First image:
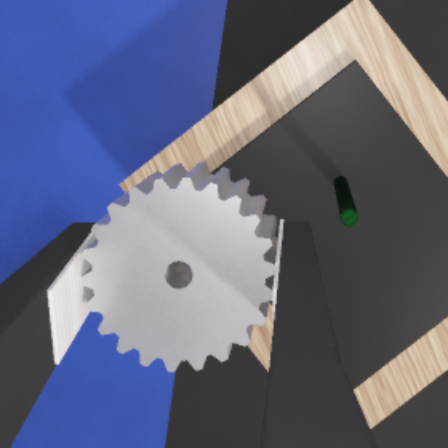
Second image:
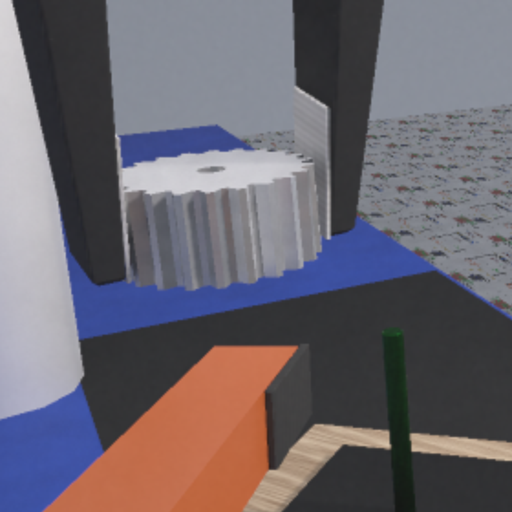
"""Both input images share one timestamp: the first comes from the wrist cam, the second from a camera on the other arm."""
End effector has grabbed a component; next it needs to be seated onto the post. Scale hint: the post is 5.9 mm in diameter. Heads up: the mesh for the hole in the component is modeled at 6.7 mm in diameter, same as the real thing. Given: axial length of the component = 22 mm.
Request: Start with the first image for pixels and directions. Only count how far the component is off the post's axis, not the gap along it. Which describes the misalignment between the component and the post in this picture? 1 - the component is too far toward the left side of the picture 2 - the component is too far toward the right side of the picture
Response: 1
